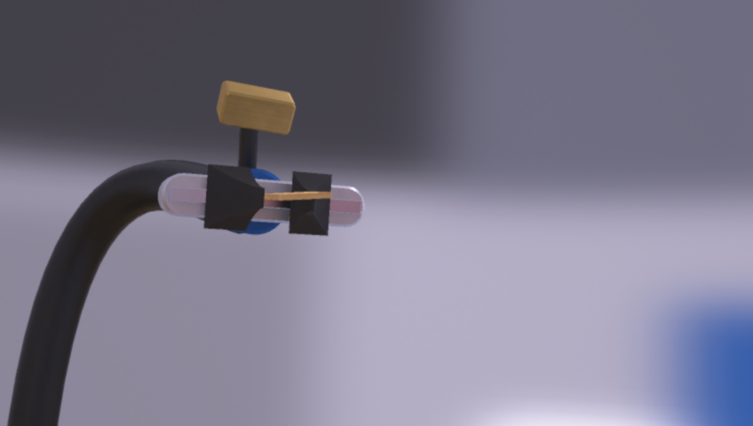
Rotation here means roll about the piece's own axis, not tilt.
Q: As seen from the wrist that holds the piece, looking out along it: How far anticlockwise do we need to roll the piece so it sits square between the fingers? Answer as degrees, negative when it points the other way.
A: +7
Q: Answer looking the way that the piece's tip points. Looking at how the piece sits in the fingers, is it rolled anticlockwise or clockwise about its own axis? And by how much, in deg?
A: clockwise, 7°
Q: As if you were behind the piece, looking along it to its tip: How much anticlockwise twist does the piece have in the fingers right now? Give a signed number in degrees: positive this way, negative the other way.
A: -7
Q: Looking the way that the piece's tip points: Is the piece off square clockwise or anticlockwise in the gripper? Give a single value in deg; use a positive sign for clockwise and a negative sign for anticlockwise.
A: +7
